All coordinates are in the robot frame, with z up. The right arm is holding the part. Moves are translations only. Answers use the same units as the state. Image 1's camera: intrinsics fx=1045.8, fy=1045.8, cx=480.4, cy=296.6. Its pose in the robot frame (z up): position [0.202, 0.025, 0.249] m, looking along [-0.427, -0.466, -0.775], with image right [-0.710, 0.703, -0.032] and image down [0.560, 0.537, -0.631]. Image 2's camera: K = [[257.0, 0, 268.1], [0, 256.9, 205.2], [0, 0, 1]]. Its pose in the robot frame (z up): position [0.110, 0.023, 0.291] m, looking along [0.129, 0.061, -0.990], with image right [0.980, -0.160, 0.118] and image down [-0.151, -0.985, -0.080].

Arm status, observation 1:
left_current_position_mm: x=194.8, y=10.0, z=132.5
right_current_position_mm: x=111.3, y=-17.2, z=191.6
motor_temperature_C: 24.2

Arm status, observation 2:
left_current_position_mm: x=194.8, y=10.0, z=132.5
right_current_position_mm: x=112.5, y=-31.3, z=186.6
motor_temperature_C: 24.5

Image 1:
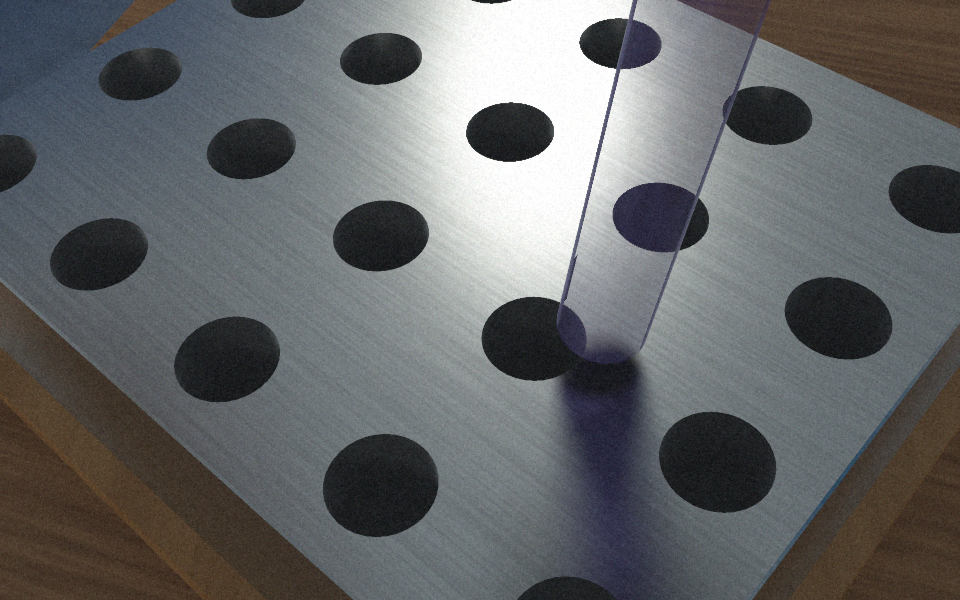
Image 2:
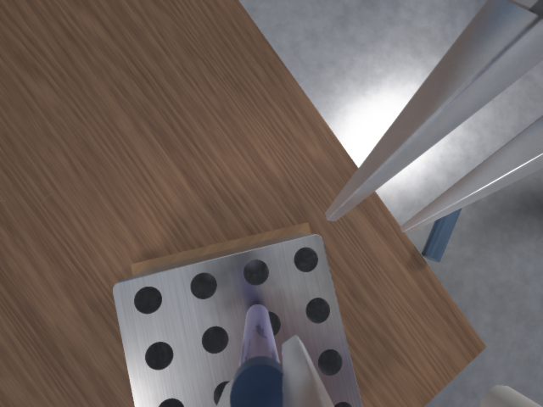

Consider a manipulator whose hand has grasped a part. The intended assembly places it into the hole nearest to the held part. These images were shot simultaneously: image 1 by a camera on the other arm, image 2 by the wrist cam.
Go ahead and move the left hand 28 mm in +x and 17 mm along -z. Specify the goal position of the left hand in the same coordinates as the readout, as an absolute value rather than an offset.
x=222.8, y=10.0, z=115.5

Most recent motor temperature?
24.5 C

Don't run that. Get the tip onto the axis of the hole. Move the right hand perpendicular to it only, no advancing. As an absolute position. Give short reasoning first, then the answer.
Now at x=112.5, y=-31.3, z=186.6
Move by x=6.5, y=-9.6, z=0.0
x: 112.5 + 6.5 = 119.0
y: -31.3 - 9.6 = -40.9
z: 186.6 + 0.0 = 186.6
Answer: x=119.0, y=-40.9, z=186.6
